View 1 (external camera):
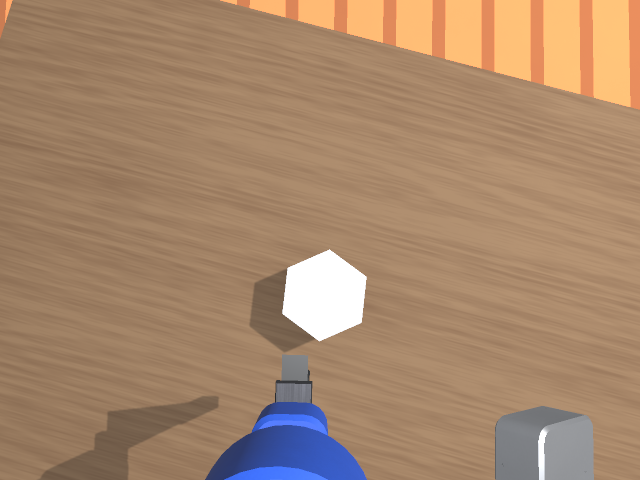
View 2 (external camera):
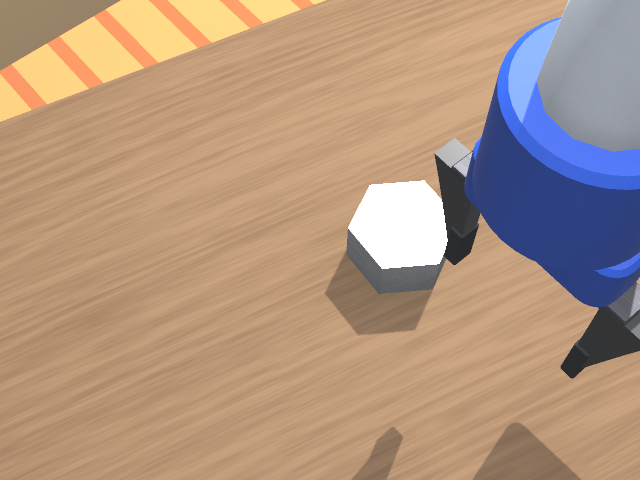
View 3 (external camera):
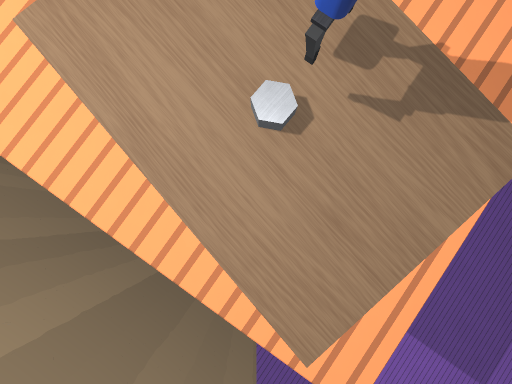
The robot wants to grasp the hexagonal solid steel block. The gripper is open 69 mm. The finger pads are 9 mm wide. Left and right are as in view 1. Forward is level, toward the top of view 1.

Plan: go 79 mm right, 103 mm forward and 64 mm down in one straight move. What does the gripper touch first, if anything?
Nothing
